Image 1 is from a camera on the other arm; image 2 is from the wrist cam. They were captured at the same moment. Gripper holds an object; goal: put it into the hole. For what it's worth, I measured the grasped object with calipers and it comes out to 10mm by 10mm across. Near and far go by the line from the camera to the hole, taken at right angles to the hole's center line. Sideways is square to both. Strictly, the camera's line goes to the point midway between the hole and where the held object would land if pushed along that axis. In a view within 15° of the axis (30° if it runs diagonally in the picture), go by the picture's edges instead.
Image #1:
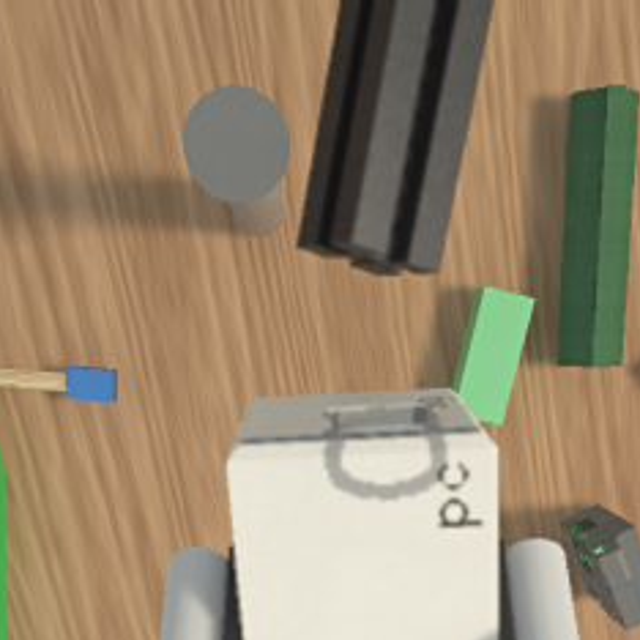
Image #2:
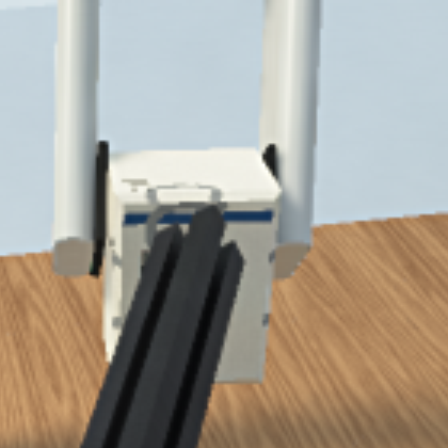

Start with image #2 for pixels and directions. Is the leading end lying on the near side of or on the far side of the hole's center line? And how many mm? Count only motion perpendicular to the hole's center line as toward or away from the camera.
9.8 mm to the near side
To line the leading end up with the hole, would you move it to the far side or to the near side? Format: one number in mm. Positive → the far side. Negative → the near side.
9.8
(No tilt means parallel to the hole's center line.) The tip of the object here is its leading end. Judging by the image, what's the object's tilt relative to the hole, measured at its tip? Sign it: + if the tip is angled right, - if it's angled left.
18°
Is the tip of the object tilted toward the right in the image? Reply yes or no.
yes
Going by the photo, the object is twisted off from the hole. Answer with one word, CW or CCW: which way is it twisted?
CCW
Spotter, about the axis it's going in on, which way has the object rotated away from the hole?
Counterclockwise
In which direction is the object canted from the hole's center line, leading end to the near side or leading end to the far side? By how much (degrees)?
6° to the near side
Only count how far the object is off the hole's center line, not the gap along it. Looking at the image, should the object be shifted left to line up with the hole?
Yes
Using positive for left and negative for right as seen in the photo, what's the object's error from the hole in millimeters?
-5.7 mm
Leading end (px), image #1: [367, 260]
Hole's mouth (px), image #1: [384, 414]
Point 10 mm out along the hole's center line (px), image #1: [380, 320]
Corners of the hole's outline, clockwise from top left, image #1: [331, 408], [431, 403], [441, 421], [332, 427]
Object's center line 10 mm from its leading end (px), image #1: [387, 150]
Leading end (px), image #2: [200, 246]
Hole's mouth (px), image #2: [175, 287]
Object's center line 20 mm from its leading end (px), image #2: [179, 317]
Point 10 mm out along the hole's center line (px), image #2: [181, 307]
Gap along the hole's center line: 16.5 mm
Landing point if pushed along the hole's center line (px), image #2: [189, 216]
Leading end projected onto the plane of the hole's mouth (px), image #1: [374, 435]
